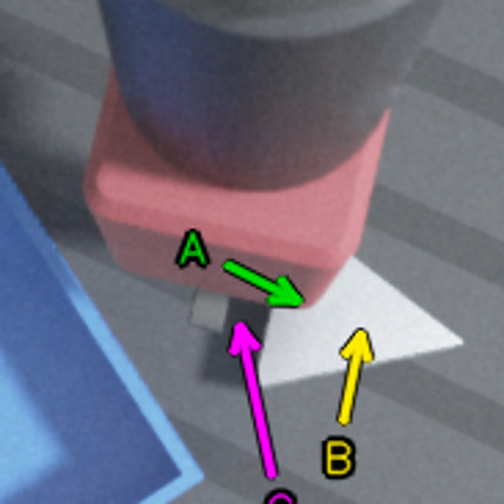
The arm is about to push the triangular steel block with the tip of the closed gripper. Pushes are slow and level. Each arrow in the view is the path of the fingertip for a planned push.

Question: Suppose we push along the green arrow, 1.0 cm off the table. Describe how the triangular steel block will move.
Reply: It slides along with almost no turn.
